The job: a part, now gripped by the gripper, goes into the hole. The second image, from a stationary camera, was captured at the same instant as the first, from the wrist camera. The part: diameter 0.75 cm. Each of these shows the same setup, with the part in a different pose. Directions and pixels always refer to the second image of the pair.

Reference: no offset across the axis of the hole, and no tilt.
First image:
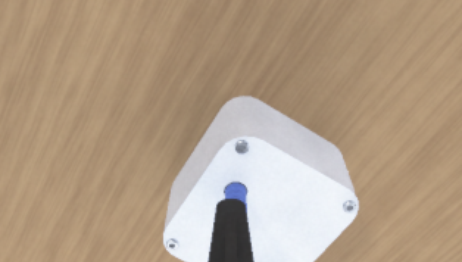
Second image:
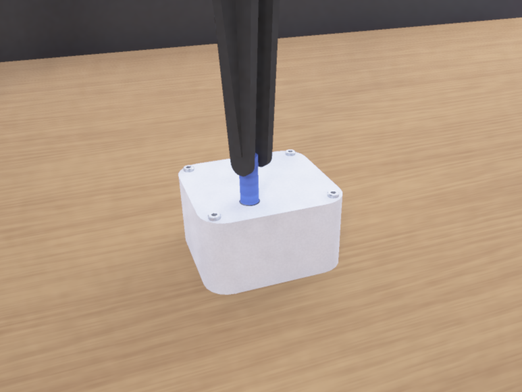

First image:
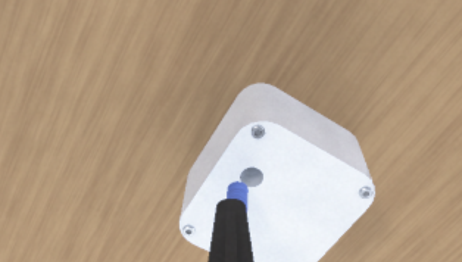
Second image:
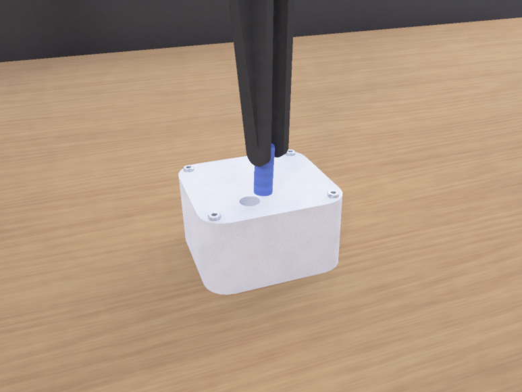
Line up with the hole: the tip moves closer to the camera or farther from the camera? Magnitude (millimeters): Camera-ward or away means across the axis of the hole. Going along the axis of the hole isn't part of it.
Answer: Farther, 1.4 mm
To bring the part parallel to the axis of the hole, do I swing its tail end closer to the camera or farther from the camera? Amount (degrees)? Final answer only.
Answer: Closer, 2°
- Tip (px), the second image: [263, 192]
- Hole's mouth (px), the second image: [249, 201]
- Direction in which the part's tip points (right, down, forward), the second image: [-0.04, 0.89, 0.45]

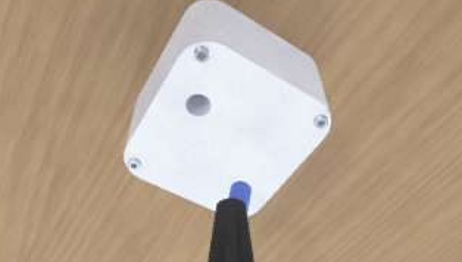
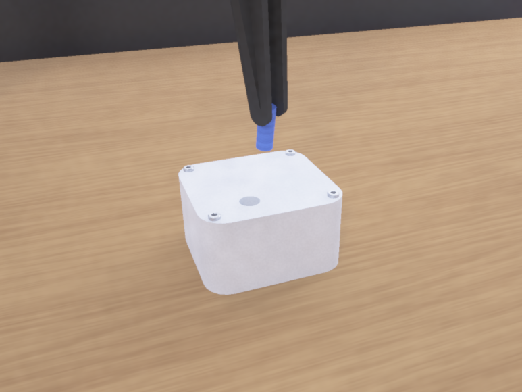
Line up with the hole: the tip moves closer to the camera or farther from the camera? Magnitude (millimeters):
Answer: Closer, 30.0 mm
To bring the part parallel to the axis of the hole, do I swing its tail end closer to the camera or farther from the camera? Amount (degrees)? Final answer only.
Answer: Farther, 7°
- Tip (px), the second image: [264, 146]
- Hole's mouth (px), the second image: [249, 201]
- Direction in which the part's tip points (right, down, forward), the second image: [-0.07, 0.81, 0.58]

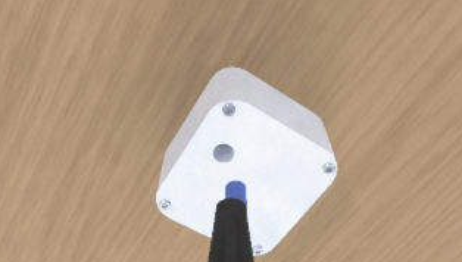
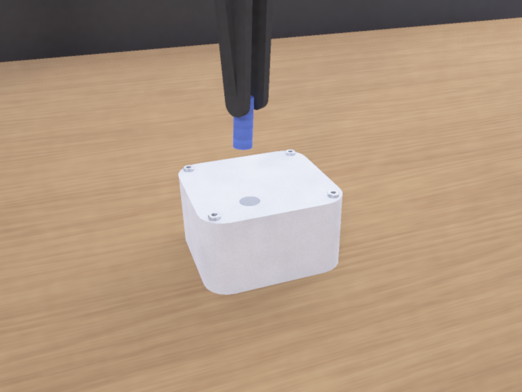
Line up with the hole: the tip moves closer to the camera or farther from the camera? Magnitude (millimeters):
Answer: Closer, 4.5 mm
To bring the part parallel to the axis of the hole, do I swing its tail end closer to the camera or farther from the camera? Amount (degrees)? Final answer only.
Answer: Closer, 4°
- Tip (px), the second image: [242, 146]
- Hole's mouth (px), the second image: [249, 201]
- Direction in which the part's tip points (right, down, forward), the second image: [-0.05, 0.91, 0.41]

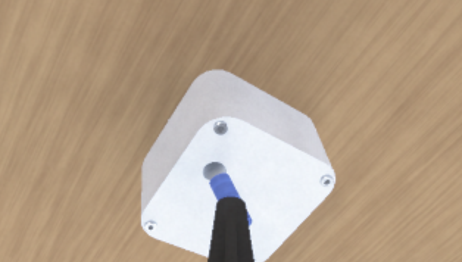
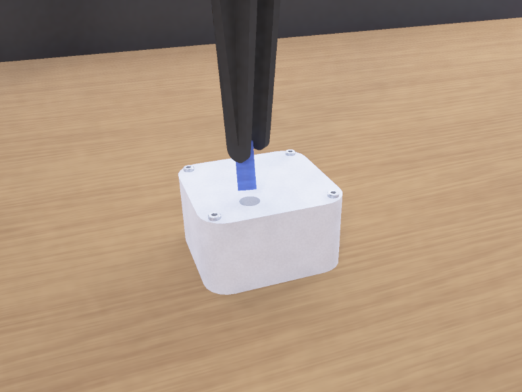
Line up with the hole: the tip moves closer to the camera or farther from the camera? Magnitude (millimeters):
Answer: Closer, 1.0 mm
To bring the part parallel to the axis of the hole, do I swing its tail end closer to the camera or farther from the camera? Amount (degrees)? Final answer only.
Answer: Closer, 25°
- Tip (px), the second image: [247, 190]
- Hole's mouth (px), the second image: [249, 201]
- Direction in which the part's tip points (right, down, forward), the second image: [0.08, 1.00, 0.06]
